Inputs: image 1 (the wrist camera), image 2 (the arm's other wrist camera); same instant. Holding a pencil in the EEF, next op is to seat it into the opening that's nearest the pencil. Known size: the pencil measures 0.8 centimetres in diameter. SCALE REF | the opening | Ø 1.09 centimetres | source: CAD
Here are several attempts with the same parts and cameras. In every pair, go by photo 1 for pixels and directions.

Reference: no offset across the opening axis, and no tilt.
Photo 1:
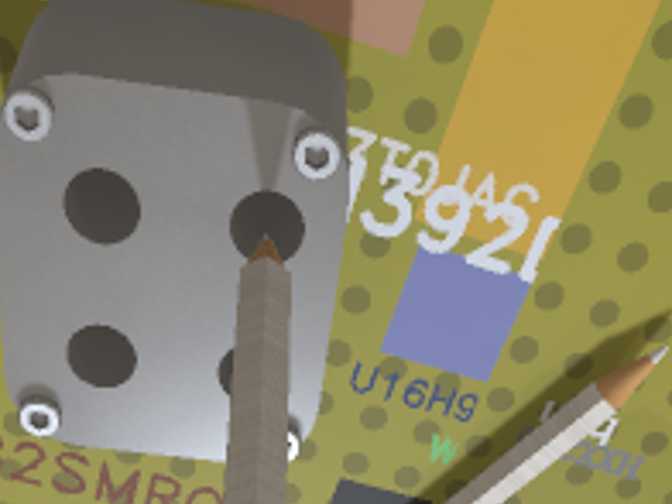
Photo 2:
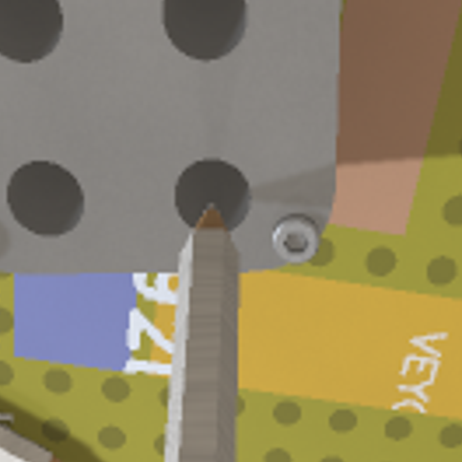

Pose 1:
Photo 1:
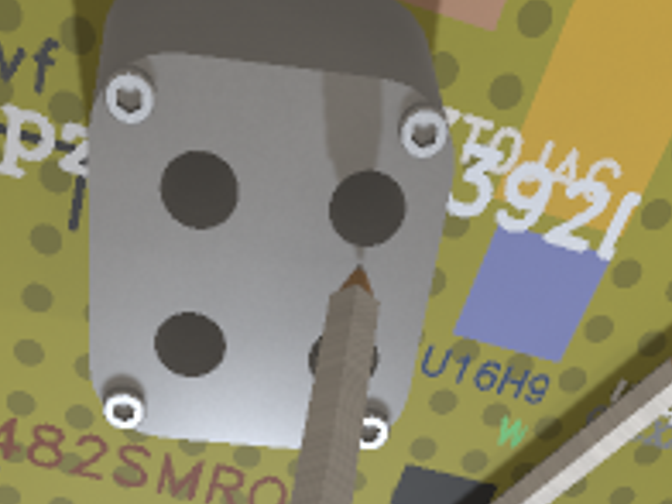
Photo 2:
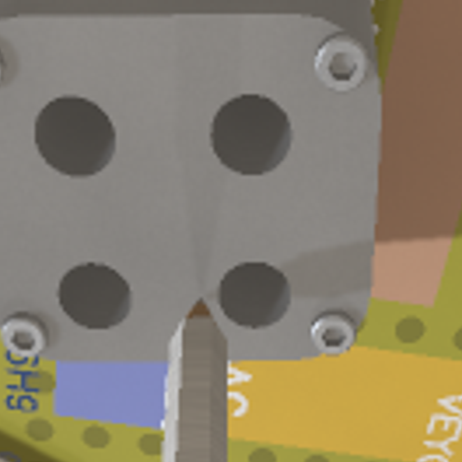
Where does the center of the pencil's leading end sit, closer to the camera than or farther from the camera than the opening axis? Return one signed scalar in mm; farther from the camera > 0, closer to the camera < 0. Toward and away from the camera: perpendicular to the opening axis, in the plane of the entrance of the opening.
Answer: +7.8
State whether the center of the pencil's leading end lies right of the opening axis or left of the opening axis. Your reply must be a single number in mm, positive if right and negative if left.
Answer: -2.1
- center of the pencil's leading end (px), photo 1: (360, 266)

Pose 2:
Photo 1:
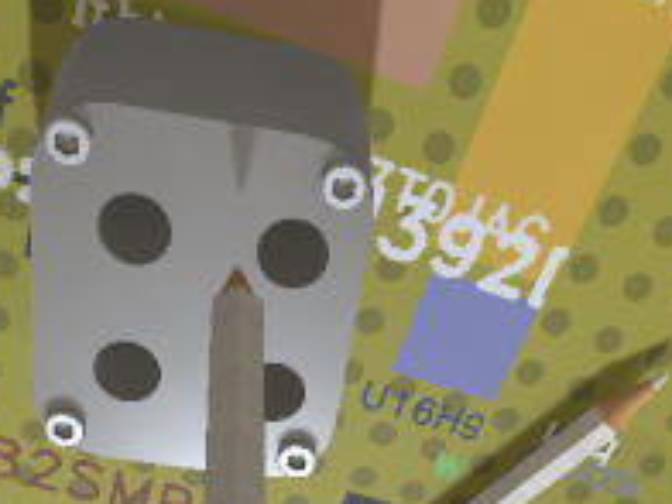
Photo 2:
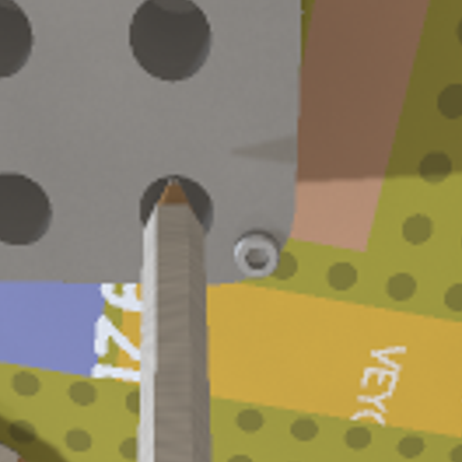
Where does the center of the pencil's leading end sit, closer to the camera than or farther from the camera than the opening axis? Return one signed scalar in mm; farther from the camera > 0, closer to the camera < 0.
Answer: -0.8
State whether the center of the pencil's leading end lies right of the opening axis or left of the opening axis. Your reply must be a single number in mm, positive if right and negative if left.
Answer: -8.1
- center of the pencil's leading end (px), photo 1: (237, 268)

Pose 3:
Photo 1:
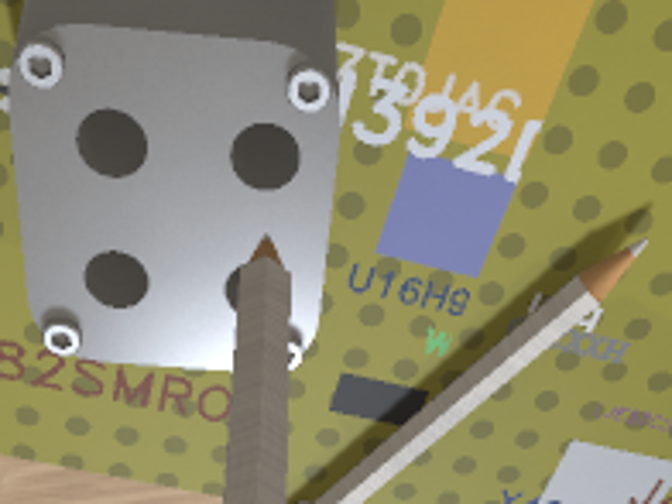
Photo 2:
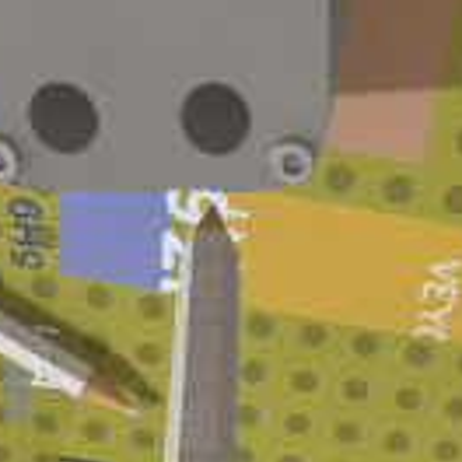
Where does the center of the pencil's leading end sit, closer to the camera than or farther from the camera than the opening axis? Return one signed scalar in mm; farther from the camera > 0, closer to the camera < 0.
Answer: -2.9
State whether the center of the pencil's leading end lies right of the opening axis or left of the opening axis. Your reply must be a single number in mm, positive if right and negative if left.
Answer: +0.3
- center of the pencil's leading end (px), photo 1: (266, 236)
